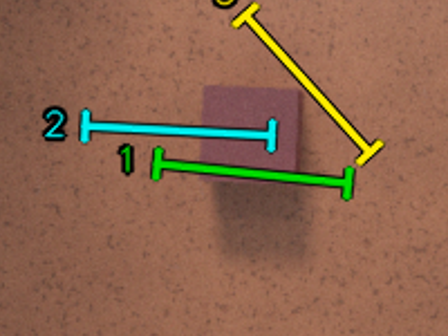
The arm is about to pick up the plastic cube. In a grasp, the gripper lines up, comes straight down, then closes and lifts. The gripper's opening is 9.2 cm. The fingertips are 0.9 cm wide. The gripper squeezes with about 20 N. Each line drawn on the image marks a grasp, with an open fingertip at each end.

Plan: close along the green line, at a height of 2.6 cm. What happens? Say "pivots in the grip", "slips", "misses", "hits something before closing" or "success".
success
